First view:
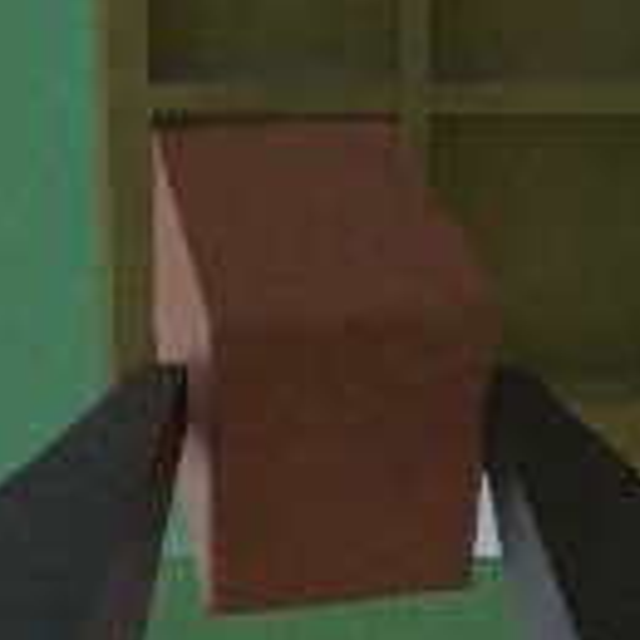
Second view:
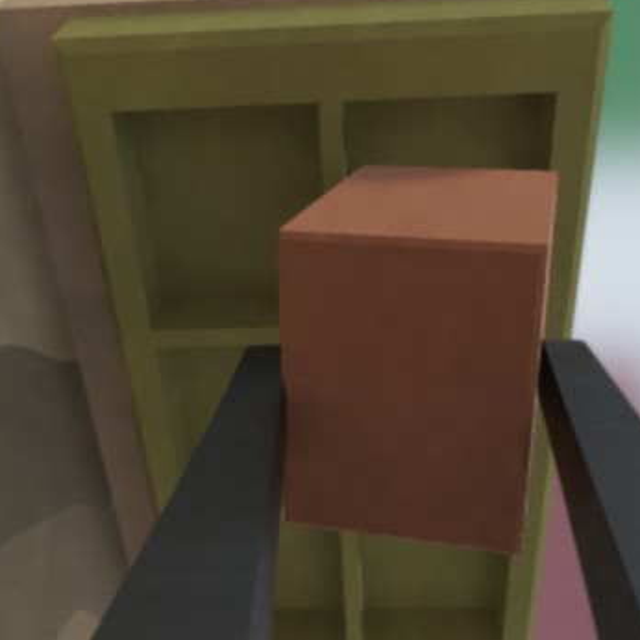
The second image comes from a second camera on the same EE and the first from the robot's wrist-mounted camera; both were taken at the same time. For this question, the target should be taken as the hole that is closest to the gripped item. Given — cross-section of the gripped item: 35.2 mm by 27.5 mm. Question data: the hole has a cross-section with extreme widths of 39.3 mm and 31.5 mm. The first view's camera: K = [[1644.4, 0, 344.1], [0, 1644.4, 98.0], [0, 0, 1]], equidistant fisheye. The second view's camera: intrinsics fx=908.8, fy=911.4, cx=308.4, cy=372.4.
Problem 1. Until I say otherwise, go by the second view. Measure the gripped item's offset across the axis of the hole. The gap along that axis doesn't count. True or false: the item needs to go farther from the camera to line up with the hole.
False

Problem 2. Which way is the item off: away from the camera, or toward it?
away

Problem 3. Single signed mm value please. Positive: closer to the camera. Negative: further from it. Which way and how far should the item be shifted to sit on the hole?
4.4

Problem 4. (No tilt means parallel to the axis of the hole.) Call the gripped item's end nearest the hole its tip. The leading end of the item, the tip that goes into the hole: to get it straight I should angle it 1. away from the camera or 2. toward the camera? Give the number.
2

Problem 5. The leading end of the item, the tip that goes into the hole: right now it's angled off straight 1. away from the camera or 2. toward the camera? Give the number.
1

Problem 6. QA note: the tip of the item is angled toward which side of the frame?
Right
